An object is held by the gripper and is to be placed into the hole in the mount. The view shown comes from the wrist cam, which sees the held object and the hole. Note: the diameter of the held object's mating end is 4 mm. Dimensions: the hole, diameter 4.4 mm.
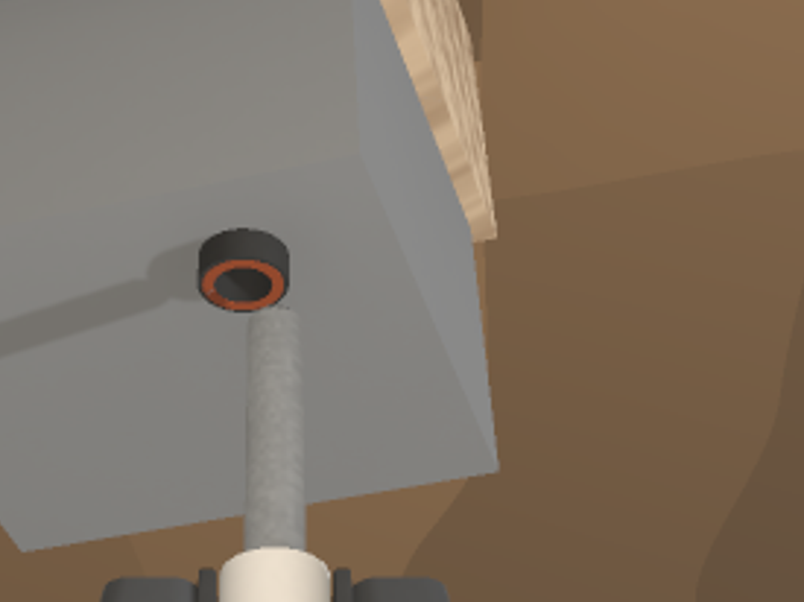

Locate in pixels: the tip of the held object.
(274, 316)
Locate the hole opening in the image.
(243, 284)
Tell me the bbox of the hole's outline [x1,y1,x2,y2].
[213, 266, 272, 302]
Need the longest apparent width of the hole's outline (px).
59
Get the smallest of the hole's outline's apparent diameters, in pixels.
36
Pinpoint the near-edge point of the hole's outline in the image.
(243, 266)
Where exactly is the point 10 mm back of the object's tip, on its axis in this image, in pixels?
(274, 452)
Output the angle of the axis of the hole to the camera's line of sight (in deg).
56
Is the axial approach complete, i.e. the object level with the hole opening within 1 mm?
No
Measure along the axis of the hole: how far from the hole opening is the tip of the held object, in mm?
3.0 mm
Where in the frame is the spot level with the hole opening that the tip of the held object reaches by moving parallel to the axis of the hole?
(274, 279)
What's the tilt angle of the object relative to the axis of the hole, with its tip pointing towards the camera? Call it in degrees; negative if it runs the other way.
0
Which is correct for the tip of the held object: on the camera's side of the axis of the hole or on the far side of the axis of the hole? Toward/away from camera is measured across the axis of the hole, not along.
Camera's side
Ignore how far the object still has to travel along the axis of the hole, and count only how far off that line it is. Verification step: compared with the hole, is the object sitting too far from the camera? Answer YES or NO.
NO
